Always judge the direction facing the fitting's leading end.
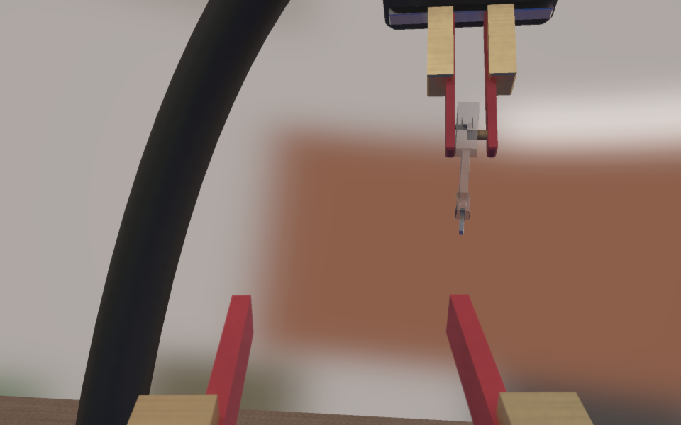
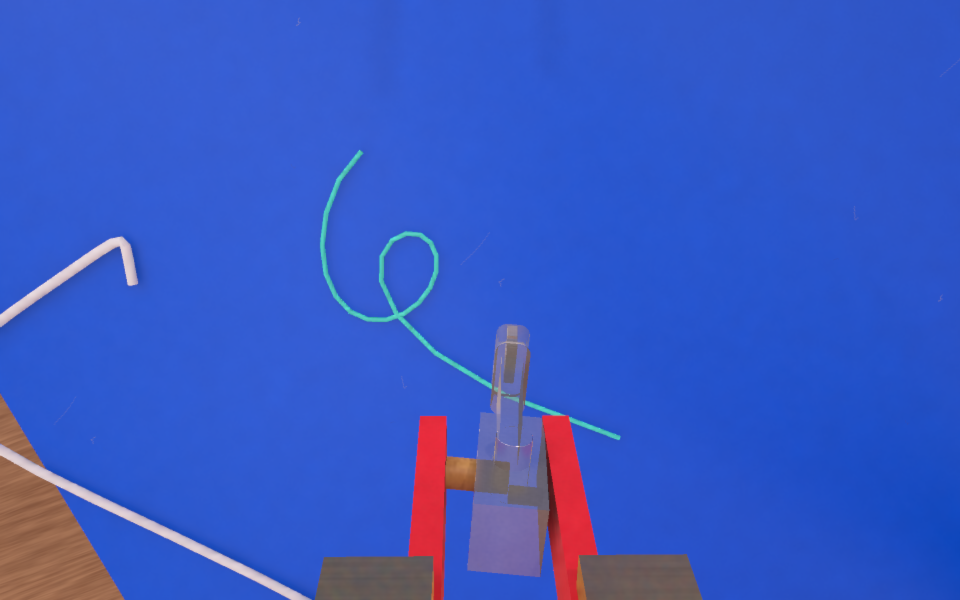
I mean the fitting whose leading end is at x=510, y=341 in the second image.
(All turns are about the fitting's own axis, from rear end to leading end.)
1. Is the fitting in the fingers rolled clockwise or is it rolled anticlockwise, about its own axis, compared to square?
anticlockwise

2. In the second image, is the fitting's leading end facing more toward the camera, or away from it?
away
